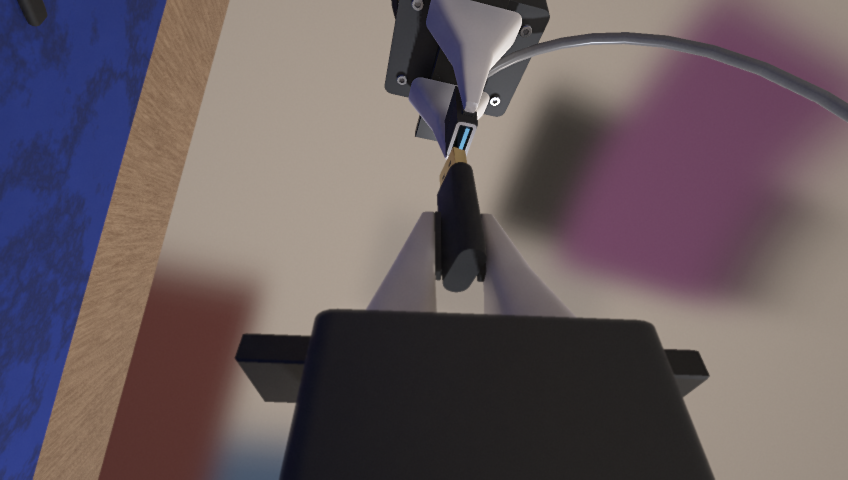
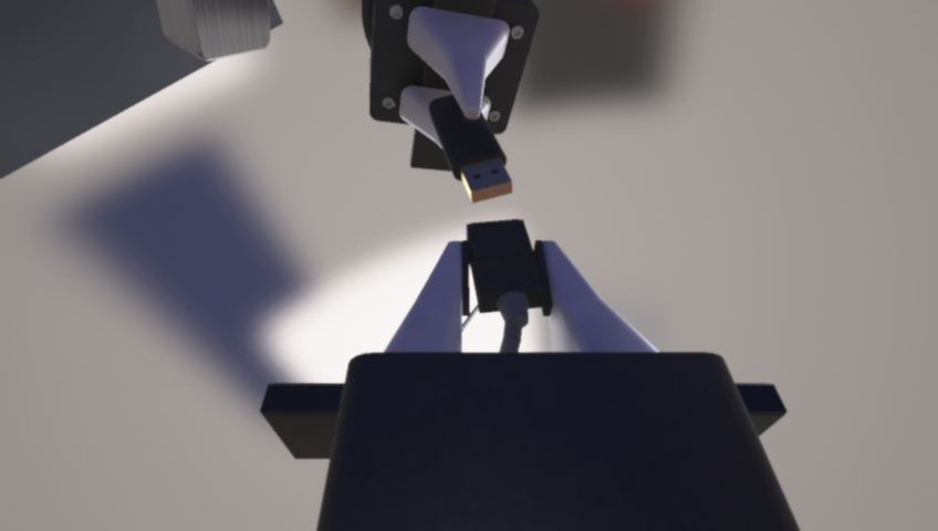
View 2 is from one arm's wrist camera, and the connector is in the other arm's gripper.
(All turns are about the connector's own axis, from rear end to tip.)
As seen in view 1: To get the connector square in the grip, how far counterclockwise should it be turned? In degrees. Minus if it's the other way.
19
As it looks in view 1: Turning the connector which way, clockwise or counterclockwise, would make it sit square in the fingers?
Counterclockwise
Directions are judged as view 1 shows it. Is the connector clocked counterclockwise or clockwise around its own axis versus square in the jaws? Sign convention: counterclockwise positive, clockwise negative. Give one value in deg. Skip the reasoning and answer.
-19
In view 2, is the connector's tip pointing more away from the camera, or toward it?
Toward
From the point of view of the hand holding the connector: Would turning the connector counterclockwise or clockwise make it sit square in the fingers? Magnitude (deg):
19° counterclockwise
